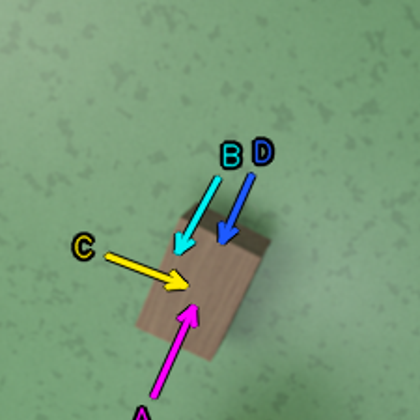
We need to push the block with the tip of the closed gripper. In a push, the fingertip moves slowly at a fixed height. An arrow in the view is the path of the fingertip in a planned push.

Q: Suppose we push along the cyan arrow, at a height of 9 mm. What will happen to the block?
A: It slides, and turns counterclockwise by about 30° (seen from above).
